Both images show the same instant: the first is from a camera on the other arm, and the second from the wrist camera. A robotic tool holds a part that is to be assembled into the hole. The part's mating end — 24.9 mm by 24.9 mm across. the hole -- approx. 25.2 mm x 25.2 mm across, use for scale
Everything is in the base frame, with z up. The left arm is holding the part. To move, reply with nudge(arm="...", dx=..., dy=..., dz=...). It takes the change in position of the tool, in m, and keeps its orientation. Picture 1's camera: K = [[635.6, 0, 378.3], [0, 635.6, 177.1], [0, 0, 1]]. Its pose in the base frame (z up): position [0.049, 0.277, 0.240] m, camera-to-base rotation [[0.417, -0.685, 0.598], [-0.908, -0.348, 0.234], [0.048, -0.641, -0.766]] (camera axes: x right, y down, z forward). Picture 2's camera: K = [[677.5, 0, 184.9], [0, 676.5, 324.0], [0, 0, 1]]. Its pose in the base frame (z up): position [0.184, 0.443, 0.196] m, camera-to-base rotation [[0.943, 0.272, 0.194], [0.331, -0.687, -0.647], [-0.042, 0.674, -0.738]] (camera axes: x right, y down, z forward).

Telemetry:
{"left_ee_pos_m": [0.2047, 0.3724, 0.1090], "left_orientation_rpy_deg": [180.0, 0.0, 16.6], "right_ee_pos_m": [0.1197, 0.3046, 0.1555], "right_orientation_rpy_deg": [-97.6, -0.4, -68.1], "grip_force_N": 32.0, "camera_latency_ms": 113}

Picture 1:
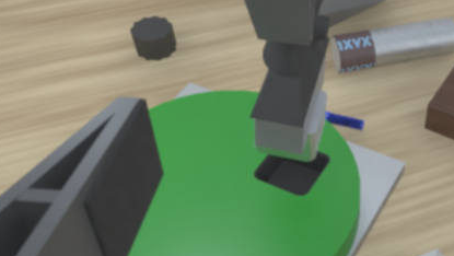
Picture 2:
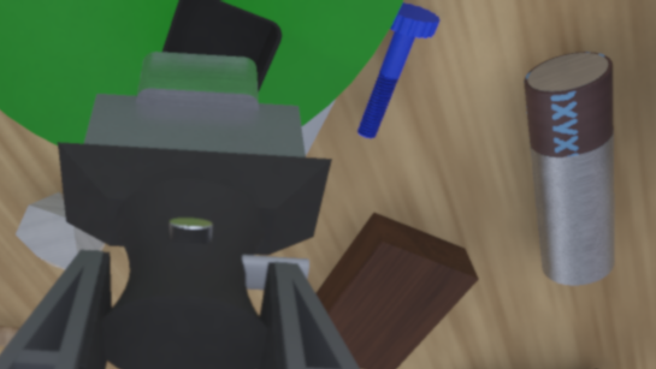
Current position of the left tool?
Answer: [0.2047, 0.3724, 0.1090]
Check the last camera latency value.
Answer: 113 ms
